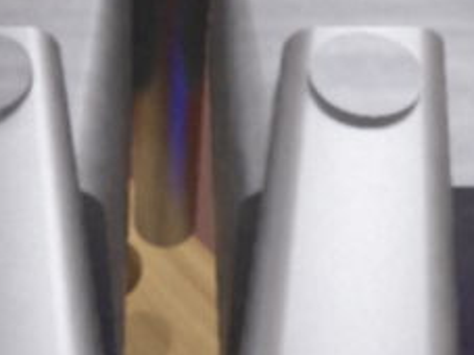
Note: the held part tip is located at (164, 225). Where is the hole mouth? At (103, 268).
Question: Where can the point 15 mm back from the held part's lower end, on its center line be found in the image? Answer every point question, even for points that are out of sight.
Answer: (167, 113)
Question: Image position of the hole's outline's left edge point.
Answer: (63, 270)
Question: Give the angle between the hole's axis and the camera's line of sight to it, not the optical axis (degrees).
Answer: 32°
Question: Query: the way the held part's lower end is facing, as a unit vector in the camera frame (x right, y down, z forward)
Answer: [-0.02, 0.70, 0.72]
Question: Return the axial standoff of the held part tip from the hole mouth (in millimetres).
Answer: 8 mm
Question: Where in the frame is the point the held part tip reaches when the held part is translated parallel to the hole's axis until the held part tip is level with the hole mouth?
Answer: (165, 277)
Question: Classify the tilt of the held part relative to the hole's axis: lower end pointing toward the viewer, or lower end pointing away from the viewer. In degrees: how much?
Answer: 0°
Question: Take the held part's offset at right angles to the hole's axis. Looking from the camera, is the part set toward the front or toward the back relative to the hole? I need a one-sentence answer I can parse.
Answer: It is set toward the front.
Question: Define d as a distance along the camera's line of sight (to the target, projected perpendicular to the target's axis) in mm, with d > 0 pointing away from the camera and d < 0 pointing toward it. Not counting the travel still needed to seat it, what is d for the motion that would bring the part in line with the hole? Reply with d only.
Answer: 1
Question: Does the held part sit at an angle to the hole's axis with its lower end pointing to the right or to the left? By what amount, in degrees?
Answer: Left, 1°
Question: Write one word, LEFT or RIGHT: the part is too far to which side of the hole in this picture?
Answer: RIGHT
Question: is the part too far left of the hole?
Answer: no
